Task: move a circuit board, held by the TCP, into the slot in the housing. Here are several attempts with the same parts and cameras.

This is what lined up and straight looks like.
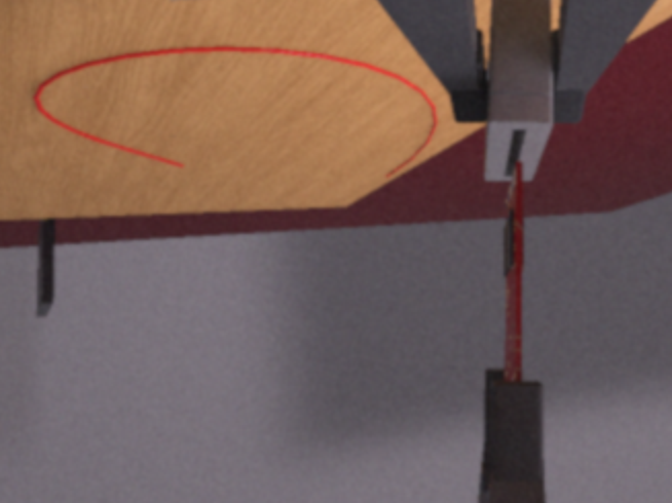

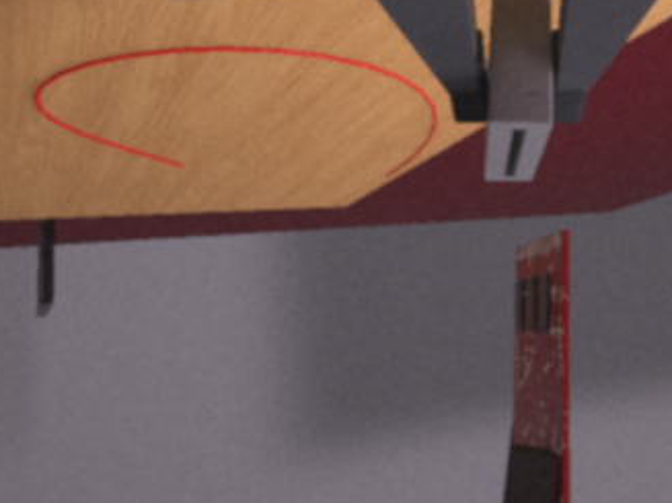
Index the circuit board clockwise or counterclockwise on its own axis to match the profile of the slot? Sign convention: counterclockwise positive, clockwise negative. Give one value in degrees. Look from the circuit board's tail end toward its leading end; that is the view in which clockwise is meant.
10
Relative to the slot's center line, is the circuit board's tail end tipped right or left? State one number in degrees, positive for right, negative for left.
-1
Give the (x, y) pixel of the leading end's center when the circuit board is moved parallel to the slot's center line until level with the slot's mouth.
(539, 157)
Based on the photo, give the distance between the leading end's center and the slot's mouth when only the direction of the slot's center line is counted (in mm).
23.6 mm

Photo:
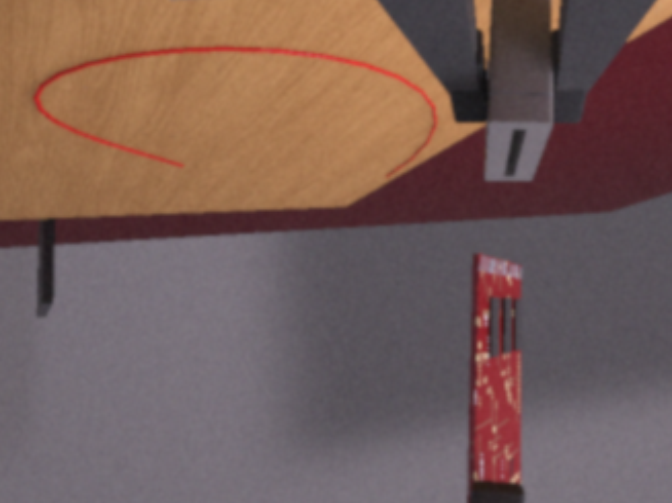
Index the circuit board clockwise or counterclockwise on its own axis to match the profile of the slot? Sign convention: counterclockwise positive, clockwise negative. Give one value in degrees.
-16
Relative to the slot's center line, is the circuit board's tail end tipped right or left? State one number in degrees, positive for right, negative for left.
0
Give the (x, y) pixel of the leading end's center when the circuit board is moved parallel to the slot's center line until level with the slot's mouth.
(501, 155)
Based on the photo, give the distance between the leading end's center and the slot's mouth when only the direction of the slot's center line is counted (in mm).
29.4 mm

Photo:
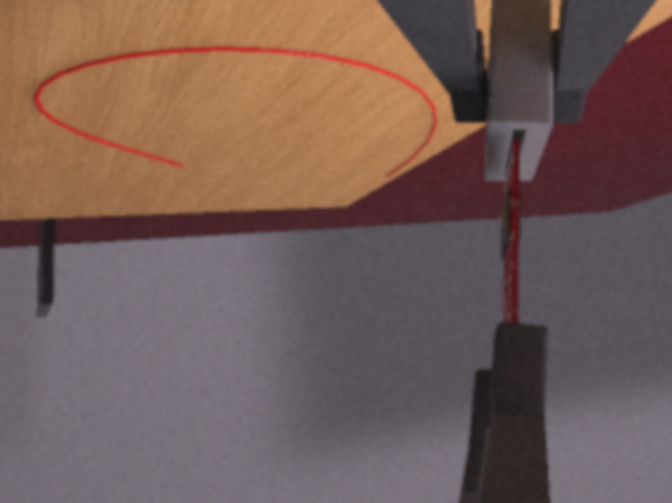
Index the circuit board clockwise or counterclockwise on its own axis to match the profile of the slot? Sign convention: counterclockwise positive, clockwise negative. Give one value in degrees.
0
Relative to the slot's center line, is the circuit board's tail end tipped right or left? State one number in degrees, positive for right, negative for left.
0
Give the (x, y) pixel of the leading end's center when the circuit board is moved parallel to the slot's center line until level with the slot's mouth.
(510, 156)
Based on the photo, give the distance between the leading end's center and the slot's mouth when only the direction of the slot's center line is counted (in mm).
2.5 mm

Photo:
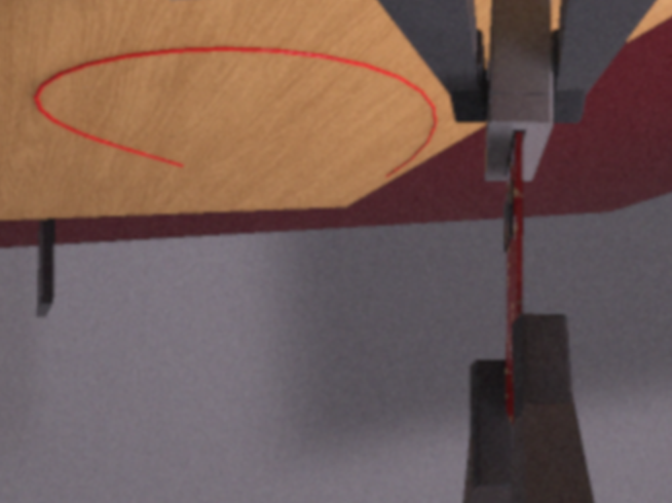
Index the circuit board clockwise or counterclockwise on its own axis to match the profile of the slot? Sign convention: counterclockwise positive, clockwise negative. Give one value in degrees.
0
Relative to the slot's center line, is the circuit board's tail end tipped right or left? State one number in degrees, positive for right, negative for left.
0
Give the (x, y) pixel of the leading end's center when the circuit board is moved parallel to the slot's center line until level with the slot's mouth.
(513, 156)
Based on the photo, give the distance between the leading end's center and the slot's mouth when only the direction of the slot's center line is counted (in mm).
0.4 mm

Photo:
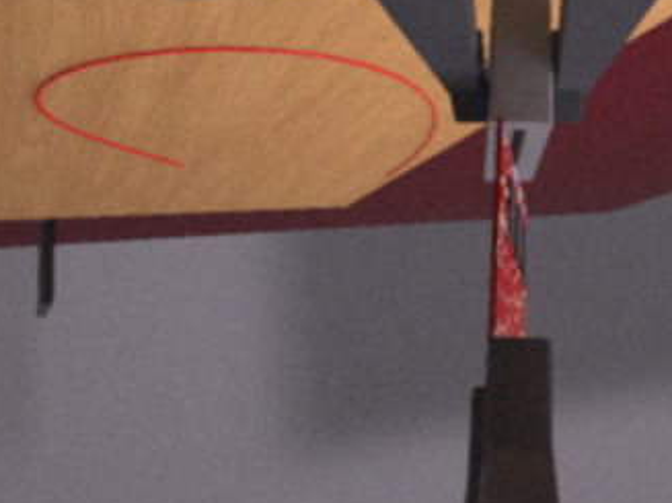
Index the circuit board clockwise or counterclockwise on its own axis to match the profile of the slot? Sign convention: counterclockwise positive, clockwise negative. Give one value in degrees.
-10
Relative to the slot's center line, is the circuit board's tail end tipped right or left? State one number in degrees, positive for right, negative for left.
-1
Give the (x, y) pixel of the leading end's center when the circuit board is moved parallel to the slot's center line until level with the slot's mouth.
(513, 139)
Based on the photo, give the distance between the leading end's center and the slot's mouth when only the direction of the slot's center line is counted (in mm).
7.8 mm

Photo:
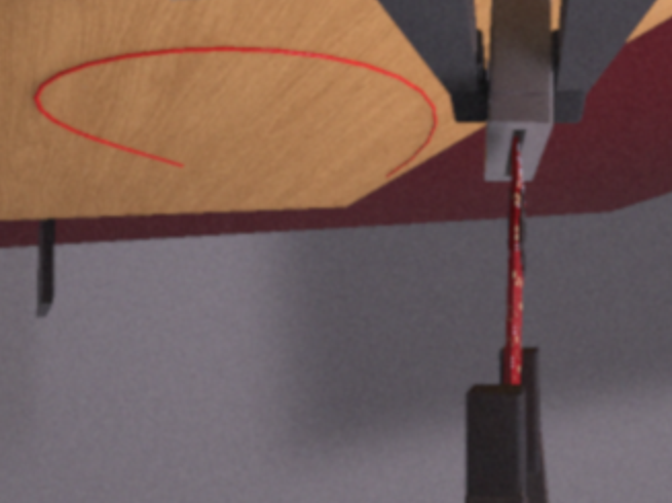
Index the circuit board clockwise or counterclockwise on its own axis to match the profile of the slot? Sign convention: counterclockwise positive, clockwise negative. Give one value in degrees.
-6
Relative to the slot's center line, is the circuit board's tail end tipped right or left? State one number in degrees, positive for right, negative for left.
-1
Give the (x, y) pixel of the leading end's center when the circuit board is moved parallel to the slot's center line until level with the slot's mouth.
(519, 154)
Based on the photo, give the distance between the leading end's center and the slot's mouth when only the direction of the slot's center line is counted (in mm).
5.5 mm

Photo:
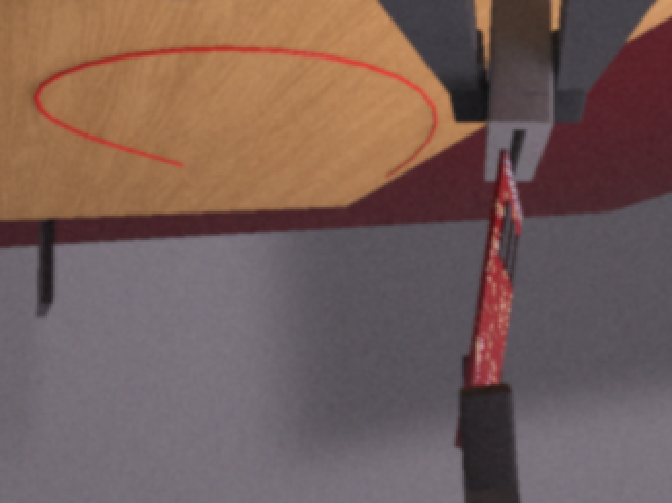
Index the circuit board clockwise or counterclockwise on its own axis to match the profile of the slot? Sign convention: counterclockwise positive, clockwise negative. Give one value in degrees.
-9
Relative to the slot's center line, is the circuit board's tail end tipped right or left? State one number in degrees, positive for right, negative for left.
-7
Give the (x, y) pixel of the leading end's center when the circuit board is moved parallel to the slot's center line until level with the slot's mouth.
(512, 159)
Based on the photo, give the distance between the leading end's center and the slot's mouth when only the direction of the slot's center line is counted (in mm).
7.8 mm
